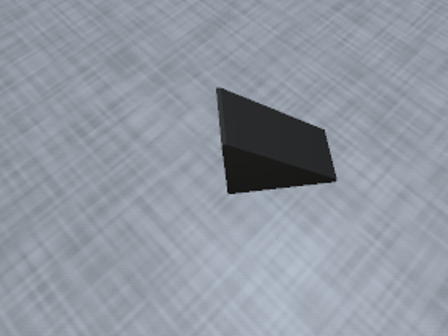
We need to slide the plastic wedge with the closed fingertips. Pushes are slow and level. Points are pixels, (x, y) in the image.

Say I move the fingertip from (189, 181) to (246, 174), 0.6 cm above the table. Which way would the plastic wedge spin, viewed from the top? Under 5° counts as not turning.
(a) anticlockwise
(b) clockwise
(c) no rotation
a
